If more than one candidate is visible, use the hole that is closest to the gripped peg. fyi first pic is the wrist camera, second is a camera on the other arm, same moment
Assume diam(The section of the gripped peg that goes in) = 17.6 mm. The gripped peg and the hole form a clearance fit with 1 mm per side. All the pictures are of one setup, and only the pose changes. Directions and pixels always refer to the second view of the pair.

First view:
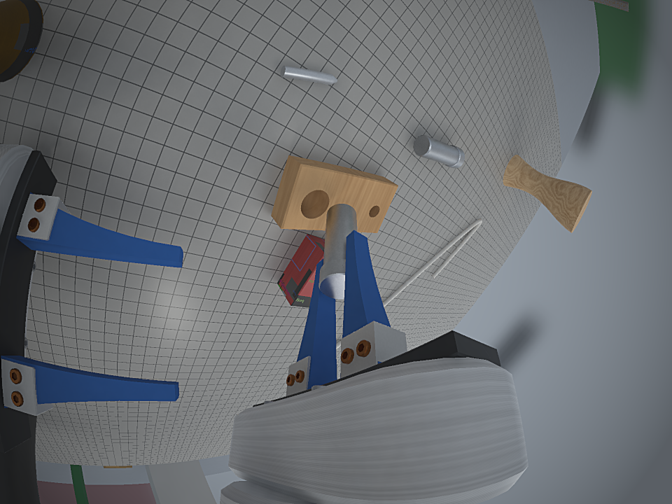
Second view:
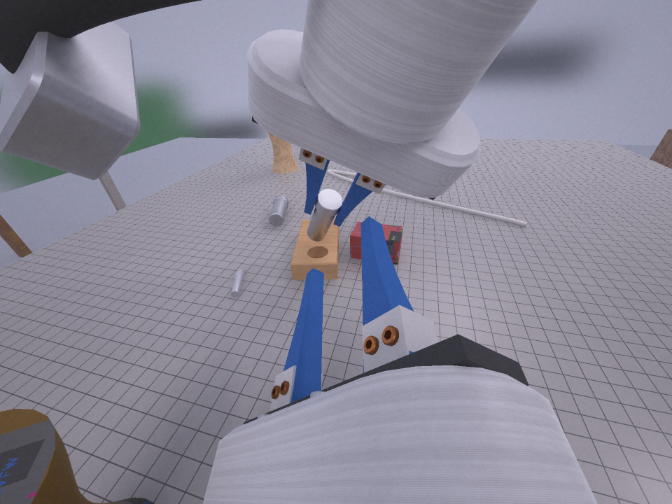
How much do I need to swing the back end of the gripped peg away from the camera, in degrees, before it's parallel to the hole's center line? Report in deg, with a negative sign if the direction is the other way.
30

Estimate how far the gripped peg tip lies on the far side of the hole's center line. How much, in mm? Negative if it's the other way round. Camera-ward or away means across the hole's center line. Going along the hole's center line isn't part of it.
10

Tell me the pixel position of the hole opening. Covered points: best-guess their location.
(317, 252)

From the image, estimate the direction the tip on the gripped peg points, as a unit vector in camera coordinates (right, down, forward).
[-0.27, 0.44, 0.86]

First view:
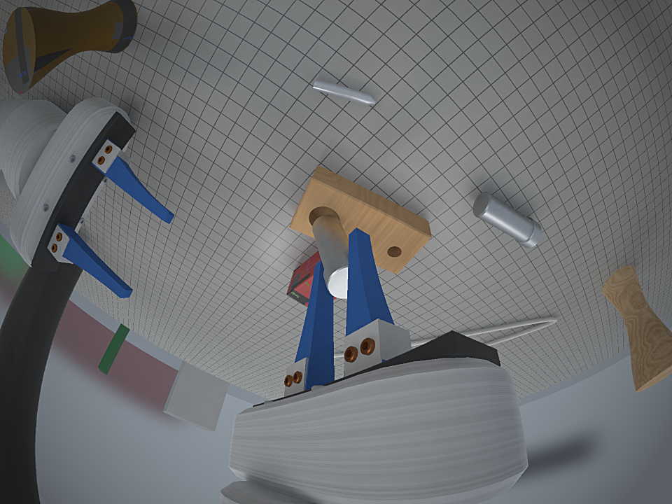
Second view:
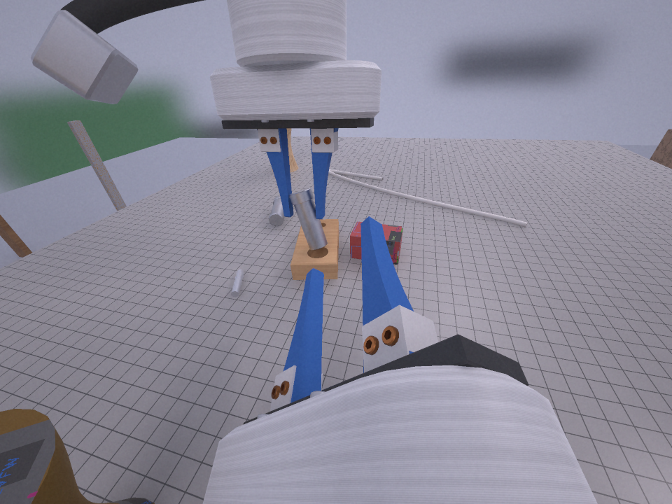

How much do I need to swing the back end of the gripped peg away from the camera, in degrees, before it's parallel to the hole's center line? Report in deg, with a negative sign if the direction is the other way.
-17

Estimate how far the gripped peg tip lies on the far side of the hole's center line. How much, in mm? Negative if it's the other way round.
2

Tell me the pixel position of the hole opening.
(317, 252)

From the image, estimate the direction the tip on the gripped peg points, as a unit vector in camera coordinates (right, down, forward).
[0.30, 0.90, 0.31]
